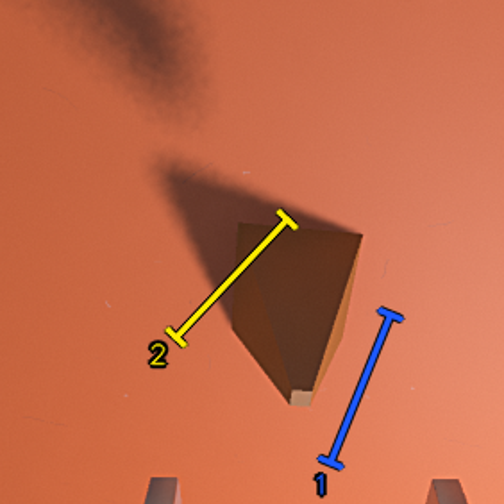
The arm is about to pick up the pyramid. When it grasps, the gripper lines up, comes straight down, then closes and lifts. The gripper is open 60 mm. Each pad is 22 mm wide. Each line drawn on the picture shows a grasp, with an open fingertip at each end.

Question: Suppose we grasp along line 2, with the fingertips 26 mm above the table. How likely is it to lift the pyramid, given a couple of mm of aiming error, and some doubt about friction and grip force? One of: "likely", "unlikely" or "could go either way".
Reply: unlikely
